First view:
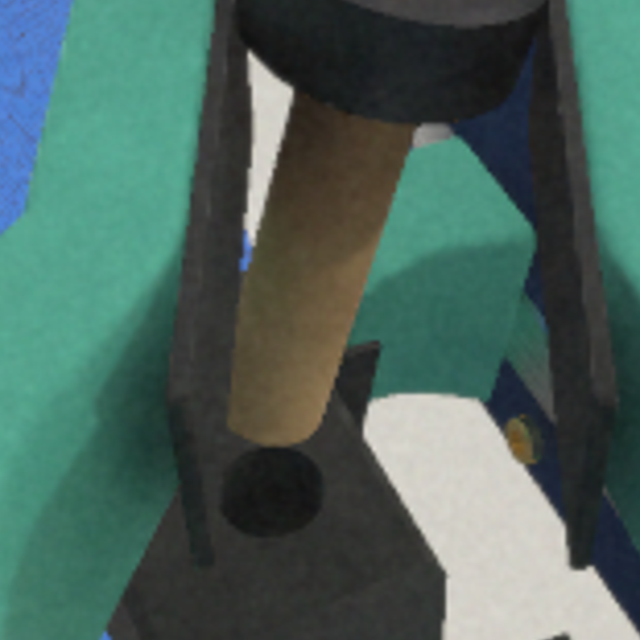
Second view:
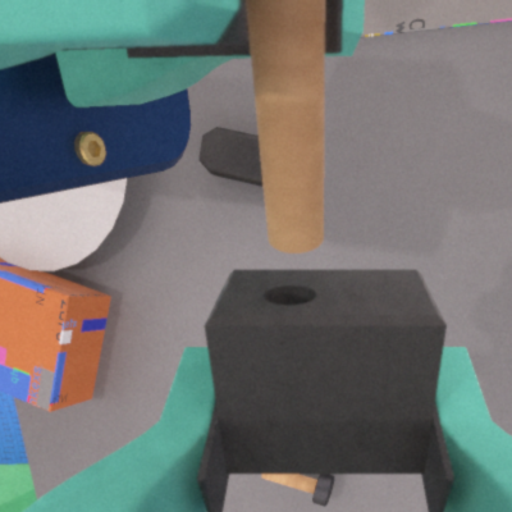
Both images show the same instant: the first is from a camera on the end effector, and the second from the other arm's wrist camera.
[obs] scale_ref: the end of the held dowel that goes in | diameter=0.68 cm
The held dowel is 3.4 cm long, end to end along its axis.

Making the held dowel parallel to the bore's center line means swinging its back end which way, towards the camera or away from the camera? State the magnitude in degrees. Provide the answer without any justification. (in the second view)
16° away
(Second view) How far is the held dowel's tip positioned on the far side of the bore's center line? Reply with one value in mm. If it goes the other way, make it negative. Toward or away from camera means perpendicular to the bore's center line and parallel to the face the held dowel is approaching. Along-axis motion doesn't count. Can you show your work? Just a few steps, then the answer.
The second view: leading end at x=296, y=237, bore at x=290, y=294
The first view: leading end at x=268, y=403, bore at x=271, y=490
Let g be the gap along the axis, d the offset away from the second view's camera, and s the offset to the right in the second view
s ≈ 1.0 mm
In the second view it looks 6.8 mm out along the axis: 0.93 g + 0.36 d = 6.8
In the first view it looks 0.3 mm across the axis (right is positive): -0.92 d - 0.39 s = 0.3
Solving: g = 7.6 mm, d = -0.7 mm
Answer: -0.7
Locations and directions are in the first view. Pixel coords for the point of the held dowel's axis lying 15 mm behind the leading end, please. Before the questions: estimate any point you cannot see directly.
x=322, y=220
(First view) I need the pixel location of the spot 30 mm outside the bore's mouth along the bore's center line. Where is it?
x=239, y=160
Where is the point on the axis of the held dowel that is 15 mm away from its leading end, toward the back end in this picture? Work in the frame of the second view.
x=289, y=101
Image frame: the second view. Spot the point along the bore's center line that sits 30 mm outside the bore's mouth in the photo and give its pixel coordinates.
x=278, y=4
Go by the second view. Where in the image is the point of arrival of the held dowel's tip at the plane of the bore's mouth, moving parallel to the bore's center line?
x=298, y=296
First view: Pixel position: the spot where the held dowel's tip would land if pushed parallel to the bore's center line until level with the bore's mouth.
x=275, y=474
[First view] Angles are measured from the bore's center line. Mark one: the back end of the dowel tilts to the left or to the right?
right
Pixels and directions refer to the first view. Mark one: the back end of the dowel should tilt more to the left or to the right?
left
